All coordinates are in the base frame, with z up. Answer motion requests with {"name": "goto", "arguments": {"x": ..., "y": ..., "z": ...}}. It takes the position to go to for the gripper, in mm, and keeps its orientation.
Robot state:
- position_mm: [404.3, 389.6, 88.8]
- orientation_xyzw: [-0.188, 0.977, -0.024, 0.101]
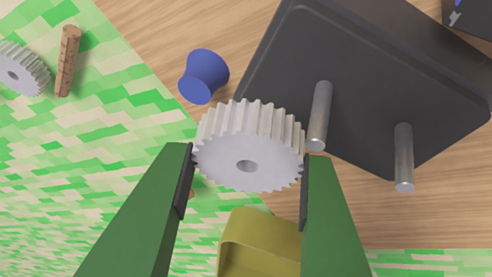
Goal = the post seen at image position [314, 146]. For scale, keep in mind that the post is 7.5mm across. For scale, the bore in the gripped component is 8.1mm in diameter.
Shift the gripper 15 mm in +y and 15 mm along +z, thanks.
{"name": "goto", "arguments": {"x": 404.3, "y": 404.6, "z": 103.8}}
